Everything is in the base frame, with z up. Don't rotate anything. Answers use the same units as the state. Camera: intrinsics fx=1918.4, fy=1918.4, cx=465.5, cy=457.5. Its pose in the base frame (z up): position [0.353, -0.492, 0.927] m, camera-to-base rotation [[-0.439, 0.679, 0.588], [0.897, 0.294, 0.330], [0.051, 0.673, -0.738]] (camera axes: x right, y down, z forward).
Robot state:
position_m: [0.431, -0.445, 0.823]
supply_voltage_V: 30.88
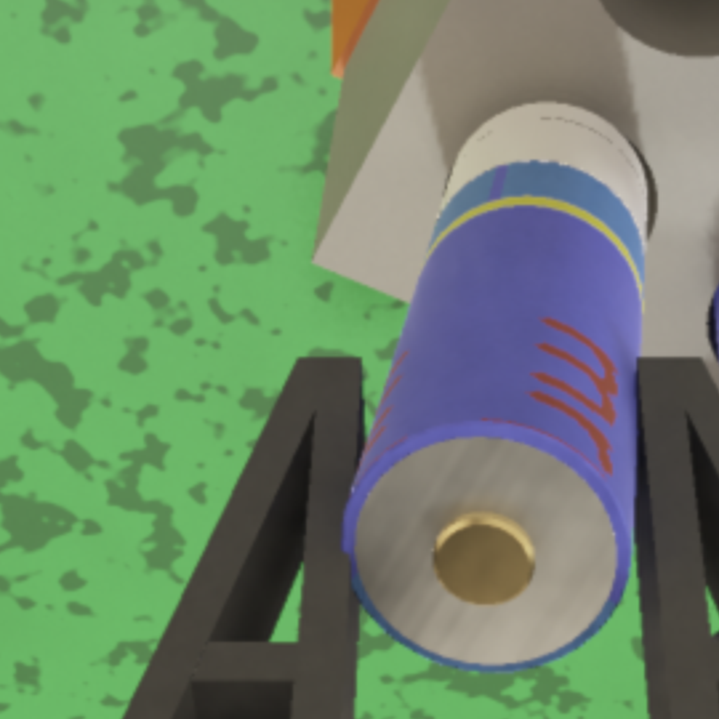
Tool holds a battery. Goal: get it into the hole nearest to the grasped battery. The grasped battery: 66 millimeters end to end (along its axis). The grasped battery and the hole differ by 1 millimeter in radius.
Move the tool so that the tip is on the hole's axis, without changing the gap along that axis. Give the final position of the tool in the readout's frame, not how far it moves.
[0.433, -0.444, 0.823]
